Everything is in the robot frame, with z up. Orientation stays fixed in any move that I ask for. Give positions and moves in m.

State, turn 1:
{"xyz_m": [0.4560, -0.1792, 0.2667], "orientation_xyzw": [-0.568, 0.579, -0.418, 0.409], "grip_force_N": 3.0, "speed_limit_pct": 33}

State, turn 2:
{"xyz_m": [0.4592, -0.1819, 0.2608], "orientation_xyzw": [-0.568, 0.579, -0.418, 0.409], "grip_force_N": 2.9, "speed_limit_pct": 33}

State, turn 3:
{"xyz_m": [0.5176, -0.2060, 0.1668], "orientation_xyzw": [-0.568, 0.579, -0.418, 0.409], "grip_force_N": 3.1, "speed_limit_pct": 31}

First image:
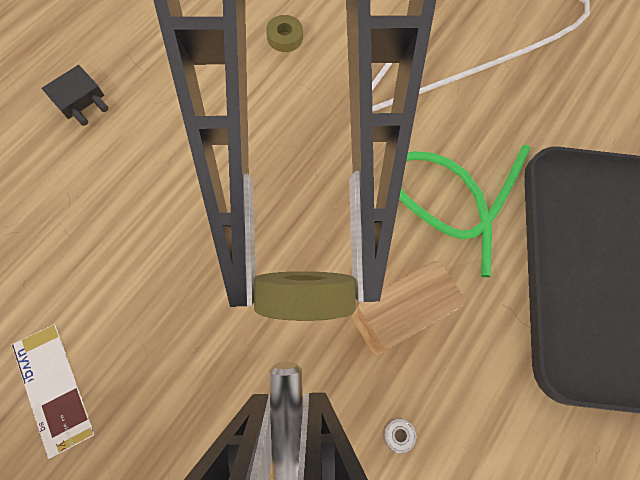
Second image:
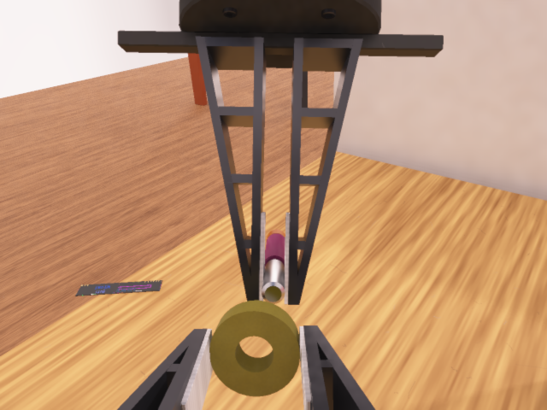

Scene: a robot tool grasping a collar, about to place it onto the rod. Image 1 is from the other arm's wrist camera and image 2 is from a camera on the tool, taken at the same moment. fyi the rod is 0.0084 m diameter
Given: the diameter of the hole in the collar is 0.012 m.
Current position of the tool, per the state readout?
[0.5176, -0.2060, 0.1668]
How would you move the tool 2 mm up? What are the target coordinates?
[0.5176, -0.2060, 0.1688]
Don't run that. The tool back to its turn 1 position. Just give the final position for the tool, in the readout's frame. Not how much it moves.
[0.4560, -0.1792, 0.2667]
